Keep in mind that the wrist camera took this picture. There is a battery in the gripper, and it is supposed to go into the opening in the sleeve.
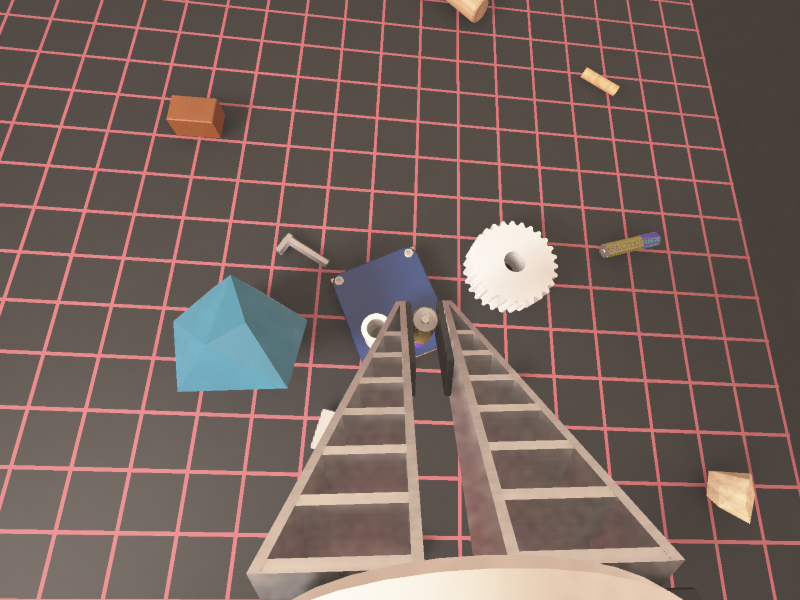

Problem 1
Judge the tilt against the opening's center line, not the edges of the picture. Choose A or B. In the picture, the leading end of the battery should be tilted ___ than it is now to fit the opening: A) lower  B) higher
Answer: B
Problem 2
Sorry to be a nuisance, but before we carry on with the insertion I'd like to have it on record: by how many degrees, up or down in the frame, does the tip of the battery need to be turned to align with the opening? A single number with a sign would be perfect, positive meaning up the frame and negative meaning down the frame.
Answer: +2°
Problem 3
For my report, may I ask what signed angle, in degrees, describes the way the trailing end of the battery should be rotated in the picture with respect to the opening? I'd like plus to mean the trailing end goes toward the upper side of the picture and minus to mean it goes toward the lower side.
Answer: -2°
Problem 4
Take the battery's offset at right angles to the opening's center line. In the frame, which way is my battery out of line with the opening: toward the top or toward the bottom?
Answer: bottom
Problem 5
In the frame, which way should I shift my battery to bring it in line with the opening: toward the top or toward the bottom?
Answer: top
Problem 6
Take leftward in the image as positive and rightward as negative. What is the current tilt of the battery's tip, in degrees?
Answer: 2°
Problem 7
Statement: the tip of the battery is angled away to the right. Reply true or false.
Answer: false
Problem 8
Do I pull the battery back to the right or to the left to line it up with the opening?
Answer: left
